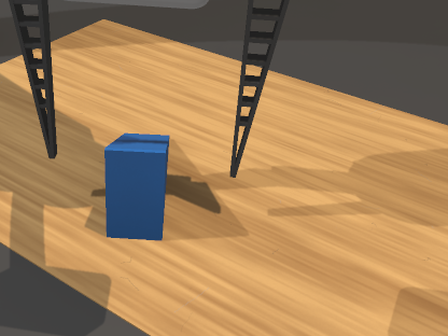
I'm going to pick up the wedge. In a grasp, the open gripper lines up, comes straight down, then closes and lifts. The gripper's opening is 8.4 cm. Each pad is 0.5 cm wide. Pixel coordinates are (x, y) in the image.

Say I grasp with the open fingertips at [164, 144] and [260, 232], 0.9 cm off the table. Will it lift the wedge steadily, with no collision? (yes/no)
no
